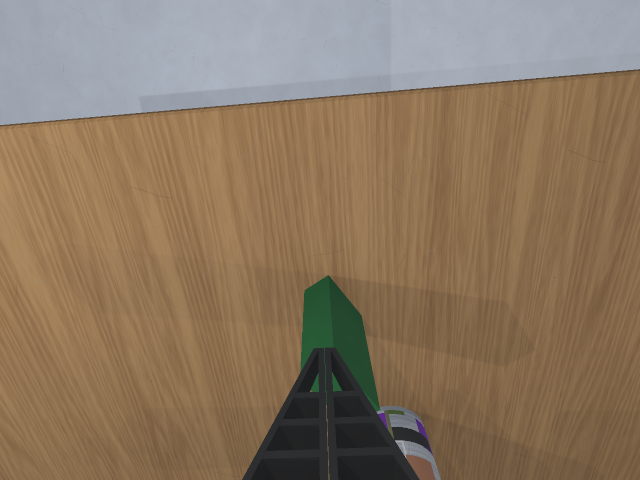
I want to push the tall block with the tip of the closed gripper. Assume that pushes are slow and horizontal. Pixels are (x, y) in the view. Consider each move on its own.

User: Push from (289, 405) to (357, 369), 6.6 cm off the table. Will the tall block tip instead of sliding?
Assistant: Yes.

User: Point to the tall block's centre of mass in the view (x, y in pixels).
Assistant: (336, 341)

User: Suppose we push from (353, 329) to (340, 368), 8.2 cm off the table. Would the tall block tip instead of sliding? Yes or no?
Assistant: Yes
